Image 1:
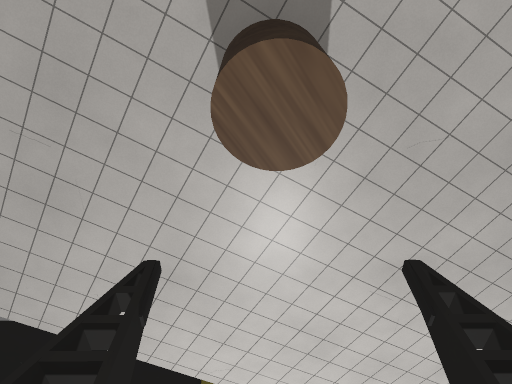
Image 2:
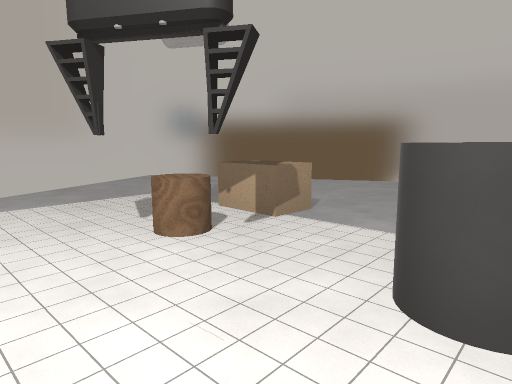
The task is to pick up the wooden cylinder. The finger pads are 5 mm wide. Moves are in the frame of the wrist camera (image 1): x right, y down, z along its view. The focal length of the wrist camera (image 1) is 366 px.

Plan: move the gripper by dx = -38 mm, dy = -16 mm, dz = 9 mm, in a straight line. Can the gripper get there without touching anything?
Yes.

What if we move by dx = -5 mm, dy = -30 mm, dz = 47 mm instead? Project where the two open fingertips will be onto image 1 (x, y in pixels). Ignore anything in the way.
(176, 186) and (355, 186)

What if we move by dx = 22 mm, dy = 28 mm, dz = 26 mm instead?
(227, 317) and (429, 316)
